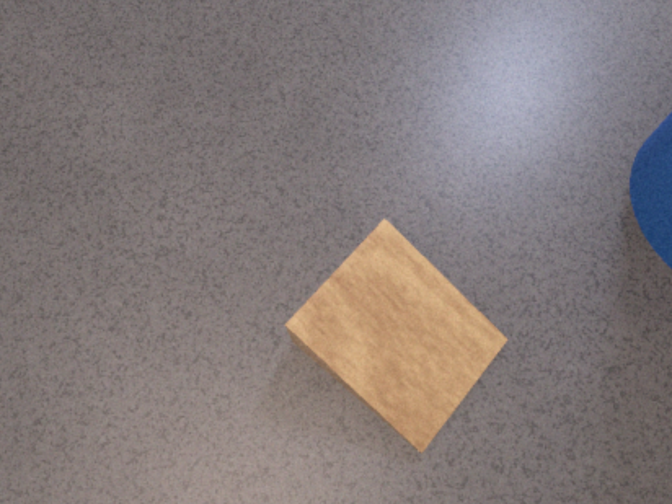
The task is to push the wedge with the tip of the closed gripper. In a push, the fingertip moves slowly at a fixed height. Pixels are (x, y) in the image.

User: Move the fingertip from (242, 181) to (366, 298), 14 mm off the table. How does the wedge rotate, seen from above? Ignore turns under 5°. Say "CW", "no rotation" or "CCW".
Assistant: no rotation
